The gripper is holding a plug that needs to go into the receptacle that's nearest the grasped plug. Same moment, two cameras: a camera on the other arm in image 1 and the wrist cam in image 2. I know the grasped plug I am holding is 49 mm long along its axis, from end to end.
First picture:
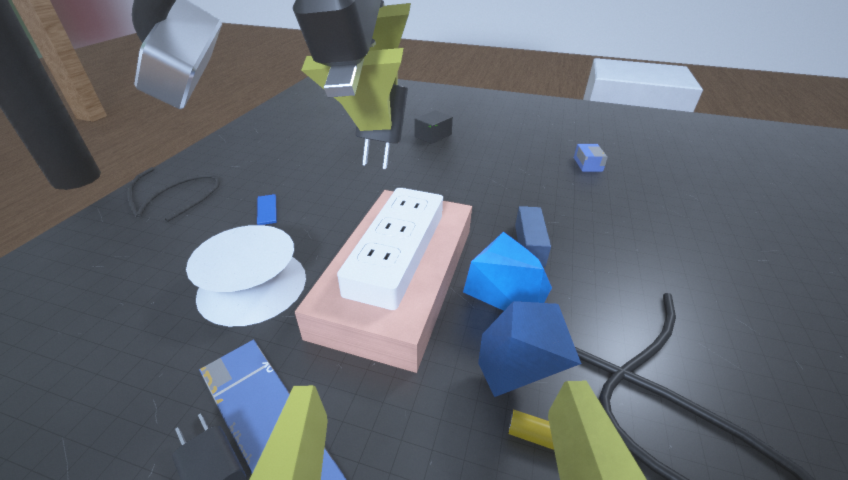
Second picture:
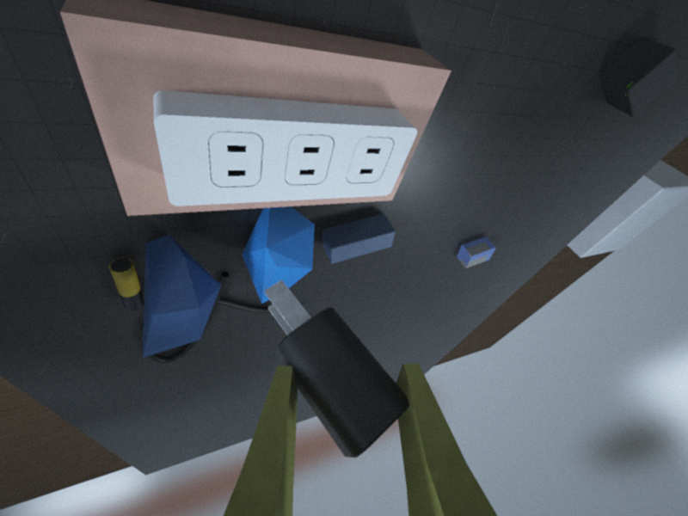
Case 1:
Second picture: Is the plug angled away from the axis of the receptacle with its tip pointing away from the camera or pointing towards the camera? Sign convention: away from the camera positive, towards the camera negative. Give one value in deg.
-8

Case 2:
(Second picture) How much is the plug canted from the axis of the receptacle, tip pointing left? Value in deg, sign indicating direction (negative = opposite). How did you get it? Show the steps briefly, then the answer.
Tip at (274, 294)
30 mm back along its center line: (332, 371)
If it were straight, that would be at (300, 386)
The difference has a component of 35.6 px right
At about 3.65 px/mm, that's 35.6 / 3.65 = 9.8 mm
Its rear end leans asin(9.8 / 30) = 19° that way, so its tip points left
Answer: +19

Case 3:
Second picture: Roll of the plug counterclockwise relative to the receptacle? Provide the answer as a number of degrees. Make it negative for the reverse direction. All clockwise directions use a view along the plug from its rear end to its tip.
+12

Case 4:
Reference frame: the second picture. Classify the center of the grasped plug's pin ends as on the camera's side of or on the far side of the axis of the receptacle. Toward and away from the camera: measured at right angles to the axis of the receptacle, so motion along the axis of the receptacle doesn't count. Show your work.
The second picture: tip at (274, 294), receptacle at (236, 161)
The first picture: tip at (374, 166), receptacle at (378, 254)
Let g be the gap along the axis, d the offset away from the second picture's camera, and s the offset to the right in the second picture
s ≈ -0.1 mm
In the second picture it looks 42.1 mm out along the axis: 0.56 g + 0.83 d = 42.1
In the first picture it looks 54.8 mm out along the axis: 0.76 g - 0.13 d + 0.64 s = 54.8
Solving: g = 72.5 mm, d = 1.8 mm
Answer: far side
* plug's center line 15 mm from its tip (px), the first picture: (377, 142)
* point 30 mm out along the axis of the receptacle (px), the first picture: (376, 221)
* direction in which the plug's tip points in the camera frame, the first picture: [-0.16, 0.92, 0.34]
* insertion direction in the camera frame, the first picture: [-0.01, 0.78, 0.63]
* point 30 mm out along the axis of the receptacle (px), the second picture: (249, 204)
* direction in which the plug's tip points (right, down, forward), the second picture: [-0.63, -0.69, 0.37]
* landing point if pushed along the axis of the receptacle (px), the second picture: (237, 164)
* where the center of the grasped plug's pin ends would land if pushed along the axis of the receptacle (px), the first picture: (381, 254)
